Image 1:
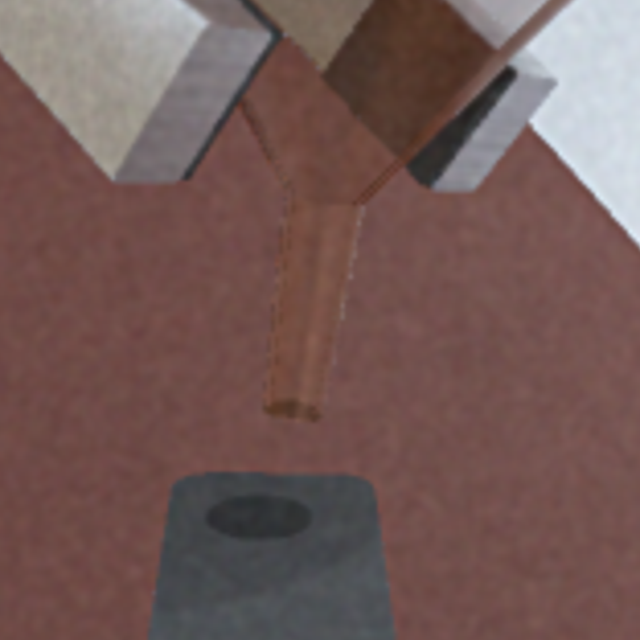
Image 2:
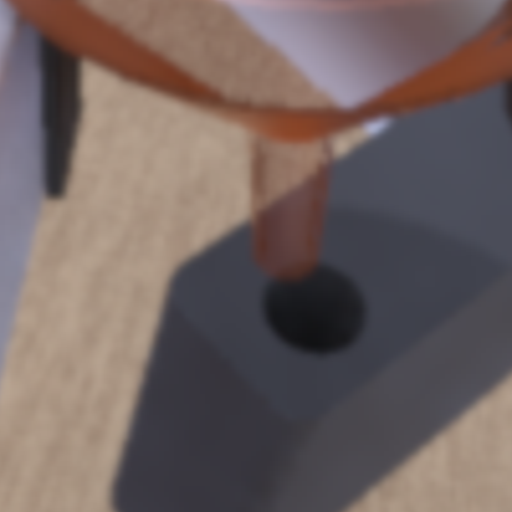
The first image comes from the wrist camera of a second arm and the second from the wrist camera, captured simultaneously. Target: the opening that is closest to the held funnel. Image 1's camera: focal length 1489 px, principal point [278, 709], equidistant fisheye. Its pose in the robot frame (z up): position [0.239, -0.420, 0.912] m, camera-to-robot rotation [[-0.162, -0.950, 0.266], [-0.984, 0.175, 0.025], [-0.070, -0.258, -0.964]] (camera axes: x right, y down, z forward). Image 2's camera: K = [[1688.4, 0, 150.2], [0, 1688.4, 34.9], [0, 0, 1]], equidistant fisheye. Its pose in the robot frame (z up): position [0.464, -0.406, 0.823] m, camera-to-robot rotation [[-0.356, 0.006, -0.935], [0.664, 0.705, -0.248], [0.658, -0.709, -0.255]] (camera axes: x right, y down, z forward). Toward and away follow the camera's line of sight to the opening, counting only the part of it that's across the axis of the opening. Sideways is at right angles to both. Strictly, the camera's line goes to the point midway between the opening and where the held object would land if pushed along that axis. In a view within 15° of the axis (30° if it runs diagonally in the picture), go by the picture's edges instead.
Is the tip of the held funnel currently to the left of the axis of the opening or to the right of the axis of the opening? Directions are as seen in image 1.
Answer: right
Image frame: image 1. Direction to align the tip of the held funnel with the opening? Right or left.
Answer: left
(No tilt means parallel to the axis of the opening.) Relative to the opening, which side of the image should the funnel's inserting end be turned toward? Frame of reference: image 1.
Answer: Right
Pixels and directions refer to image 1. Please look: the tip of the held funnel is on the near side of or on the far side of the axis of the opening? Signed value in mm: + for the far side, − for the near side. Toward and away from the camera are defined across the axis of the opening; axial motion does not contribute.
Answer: 3.9
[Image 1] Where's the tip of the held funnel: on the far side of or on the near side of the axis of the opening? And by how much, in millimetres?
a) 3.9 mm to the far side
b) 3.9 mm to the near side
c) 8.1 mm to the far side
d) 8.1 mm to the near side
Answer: a
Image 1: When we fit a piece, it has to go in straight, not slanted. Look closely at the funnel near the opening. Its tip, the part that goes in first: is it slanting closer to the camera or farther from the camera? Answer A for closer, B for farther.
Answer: A
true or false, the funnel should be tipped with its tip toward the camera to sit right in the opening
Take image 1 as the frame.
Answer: false
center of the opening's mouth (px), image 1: [259, 516]
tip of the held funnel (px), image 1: [292, 413]
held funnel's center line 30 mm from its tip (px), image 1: [335, 123]
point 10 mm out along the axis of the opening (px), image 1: [260, 426]
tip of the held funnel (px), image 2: [285, 252]
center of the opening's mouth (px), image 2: [314, 307]
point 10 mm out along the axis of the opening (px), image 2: [336, 255]
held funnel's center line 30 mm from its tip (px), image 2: [296, 50]
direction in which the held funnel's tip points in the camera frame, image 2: [0.03, 0.66, 0.75]
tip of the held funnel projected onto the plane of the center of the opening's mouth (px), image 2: [266, 305]
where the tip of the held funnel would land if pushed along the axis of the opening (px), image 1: [291, 501]
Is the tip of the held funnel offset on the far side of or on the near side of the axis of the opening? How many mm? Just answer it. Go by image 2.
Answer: near side, 1.9 mm
